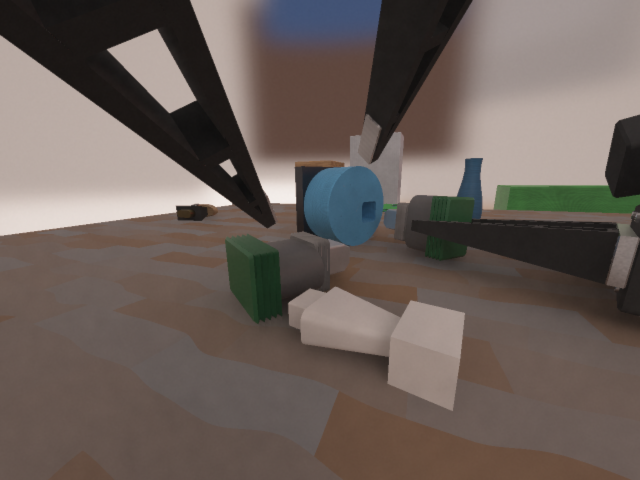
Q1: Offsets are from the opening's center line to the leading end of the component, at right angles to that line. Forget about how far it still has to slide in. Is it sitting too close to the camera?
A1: No
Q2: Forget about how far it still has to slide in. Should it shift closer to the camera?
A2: Yes
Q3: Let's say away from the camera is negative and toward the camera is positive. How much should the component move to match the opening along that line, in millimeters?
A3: +11 mm
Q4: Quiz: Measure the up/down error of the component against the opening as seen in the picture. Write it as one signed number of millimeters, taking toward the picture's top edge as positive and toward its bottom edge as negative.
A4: -4 mm
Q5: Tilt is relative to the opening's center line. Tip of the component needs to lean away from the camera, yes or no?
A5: No
